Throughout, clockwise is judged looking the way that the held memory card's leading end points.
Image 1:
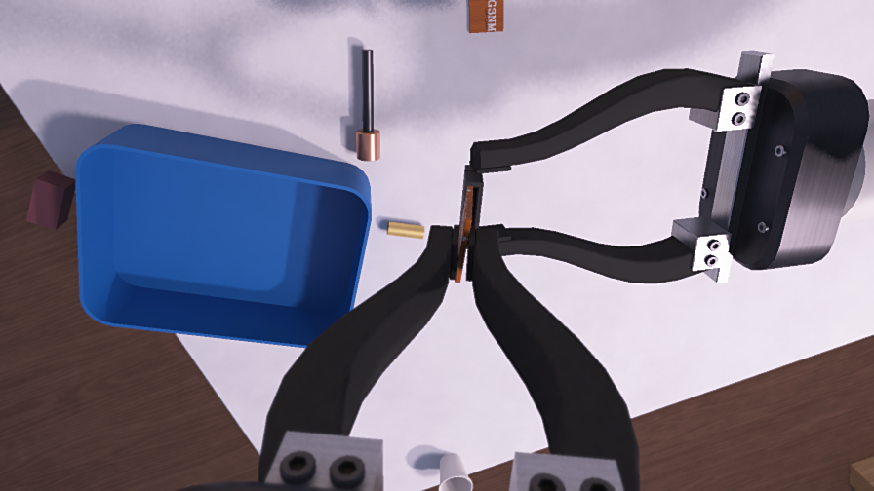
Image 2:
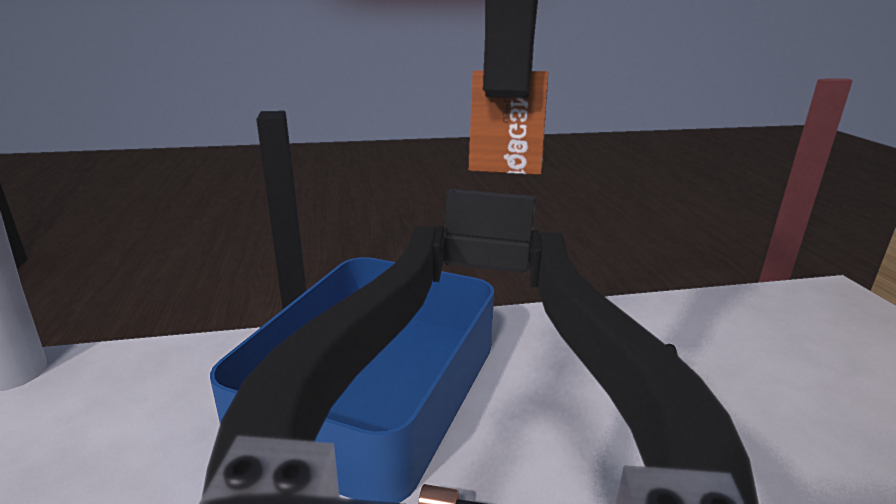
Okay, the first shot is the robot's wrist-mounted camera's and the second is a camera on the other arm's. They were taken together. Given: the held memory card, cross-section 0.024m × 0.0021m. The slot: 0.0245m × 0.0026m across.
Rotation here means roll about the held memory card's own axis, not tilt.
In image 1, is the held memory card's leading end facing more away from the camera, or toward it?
Away

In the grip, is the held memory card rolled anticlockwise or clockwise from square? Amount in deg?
Clockwise, 5°

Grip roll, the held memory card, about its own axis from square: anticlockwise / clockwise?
Clockwise
